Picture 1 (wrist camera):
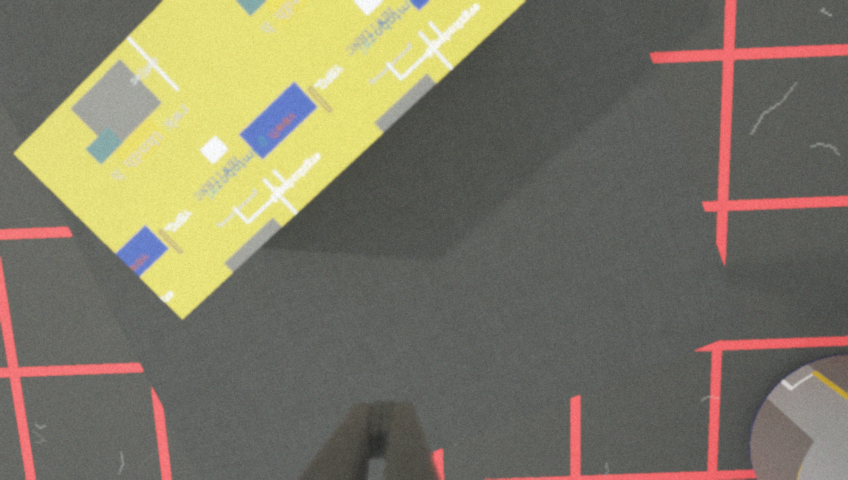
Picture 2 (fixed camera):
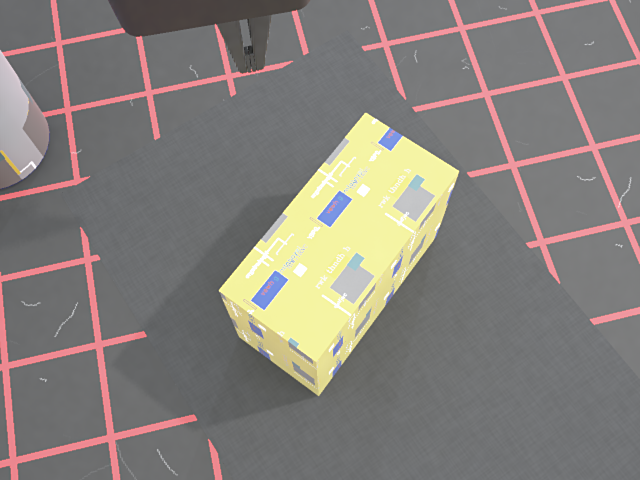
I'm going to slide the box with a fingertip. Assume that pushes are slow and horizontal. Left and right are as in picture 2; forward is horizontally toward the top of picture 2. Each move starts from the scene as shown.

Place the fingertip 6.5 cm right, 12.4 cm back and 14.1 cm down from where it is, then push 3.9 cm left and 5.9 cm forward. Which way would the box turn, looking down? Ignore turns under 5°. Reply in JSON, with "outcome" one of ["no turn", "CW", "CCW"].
{"outcome": "CW"}

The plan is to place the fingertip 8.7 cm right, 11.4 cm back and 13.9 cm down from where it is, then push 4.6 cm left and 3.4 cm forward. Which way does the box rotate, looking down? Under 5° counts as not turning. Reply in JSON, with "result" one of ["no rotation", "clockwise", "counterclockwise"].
{"result": "clockwise"}

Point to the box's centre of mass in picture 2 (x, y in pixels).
[341, 260]

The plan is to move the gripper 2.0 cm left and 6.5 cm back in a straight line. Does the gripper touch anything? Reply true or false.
false

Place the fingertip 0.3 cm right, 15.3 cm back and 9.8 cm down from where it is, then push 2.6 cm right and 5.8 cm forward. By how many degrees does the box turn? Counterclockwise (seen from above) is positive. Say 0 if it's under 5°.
0
